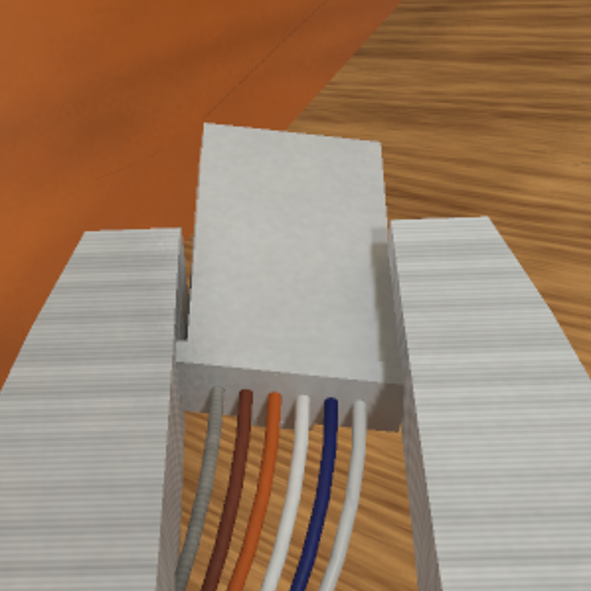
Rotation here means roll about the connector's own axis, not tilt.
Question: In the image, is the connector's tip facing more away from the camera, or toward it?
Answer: Away
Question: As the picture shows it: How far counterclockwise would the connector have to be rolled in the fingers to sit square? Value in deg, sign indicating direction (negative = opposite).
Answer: 9.5
